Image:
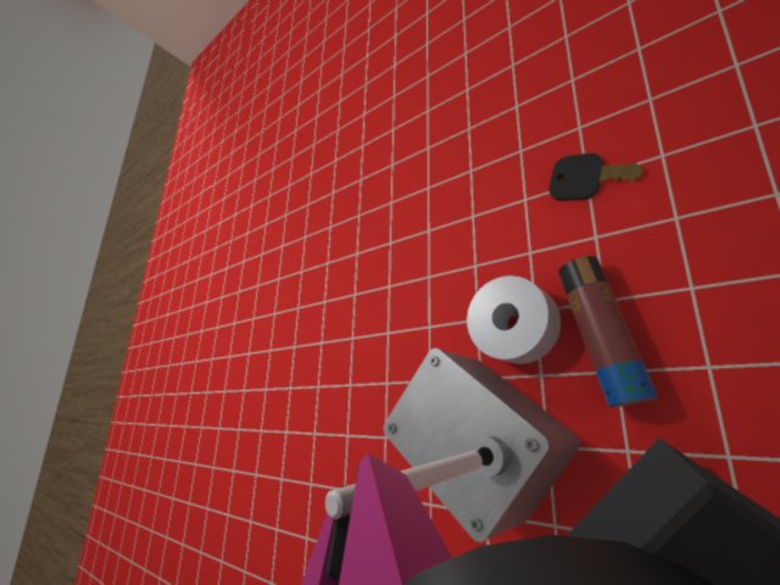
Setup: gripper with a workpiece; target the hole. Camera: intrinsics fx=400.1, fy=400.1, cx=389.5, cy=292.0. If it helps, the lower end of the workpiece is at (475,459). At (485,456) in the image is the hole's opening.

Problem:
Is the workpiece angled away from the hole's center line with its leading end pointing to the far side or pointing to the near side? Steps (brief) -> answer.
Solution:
Leading end at (475,459)
50 mm back along its center line: (380,490)
If it were straight, that would be at (387,470)
The difference has a component of 9.2 px to the far side
At about 2.88 px/mm, that's 9.2 / 2.88 = 3.2 mm
Its back end leans asin(3.2 / 50) = 4° that way, so its leading end points to the near side
Final answer: near side
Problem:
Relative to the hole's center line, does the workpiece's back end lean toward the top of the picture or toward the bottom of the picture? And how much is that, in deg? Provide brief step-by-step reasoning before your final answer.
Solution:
Leading end at (475,459)
50 mm back along its center line: (380,490)
If it were straight, that would be at (387,470)
The difference has a component of 18.9 px toward the bottom of the picture
At about 4.14 px/mm, that's 18.9 / 4.14 = 4.6 mm
Its back end leans asin(4.6 / 50) = 5° that way, so its leading end points toward the top of the picture
Final answer: down, 5°
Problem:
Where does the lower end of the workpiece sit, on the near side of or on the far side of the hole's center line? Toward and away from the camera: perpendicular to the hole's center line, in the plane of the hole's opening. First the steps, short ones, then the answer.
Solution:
Leading end at (475,459), hole at (485,456)
Gap along the axis ≈ 13.3 mm
Pushed straight in, it lands at (492,458)
Its miss has a component of 6.4 px to the near side
Scale that way ≈ 2.37 px/mm
Offset = 6.4 / 2.37 = 2.7 mm
Final answer: near side
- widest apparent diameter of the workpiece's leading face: 14 px
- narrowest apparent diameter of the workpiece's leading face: 10 px
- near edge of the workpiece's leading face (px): (481,459)
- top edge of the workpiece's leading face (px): (474,453)
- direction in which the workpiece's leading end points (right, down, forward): [0.66, 0.15, 0.73]
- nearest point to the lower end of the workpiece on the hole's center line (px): (468,458)
